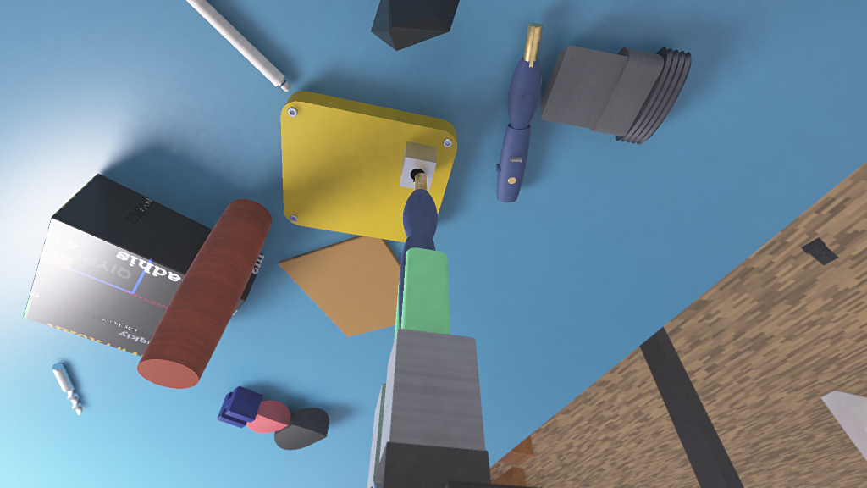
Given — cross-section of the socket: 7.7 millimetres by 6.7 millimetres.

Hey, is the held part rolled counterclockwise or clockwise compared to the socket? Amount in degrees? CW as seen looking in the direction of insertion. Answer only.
Counterclockwise, 3°

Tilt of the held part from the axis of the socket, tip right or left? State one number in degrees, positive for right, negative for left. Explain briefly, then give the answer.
Tip at [421, 177]
30 mm back along its center line: [420, 218]
If it were straight, that would be at [419, 218]
The difference has a component of 0.5 px right
At about 2.43 px/mm, that's 0.5 / 2.43 = 0.2 mm
Its rear end leans asin(0.2 / 30) = 0° that way
Answer: 0

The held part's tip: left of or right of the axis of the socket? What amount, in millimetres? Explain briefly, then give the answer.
Tip at [421, 177], socket at [417, 174]
Gap along the axis ≈ 2.1 mm
Pushed straight in, it lands at [421, 175]
Its miss has a component of 3.7 px right
Scale that way ≈ 2.14 px/mm
Offset = 3.7 / 2.14 = 1.7 mm
Answer: Right, 1.7 mm

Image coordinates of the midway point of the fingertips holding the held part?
[422, 268]

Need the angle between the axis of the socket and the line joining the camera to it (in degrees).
33°

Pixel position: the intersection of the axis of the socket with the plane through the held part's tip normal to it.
[417, 177]

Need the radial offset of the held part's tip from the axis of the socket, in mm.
1.7 mm
